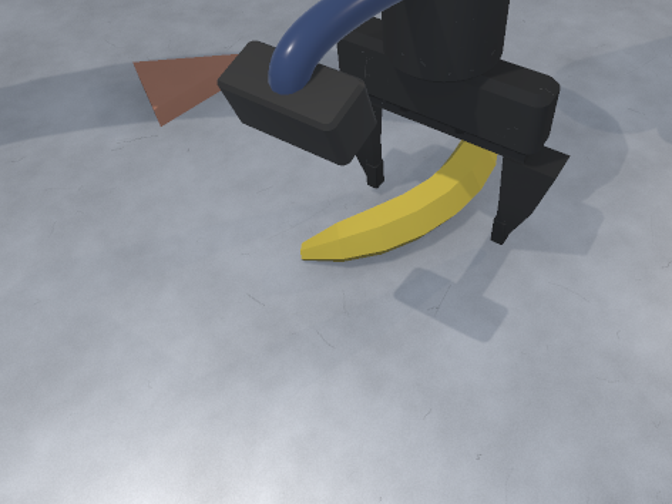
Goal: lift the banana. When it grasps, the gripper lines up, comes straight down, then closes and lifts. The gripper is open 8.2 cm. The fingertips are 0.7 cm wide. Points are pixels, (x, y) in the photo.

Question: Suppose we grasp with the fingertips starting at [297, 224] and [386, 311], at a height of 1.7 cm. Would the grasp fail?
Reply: Yes
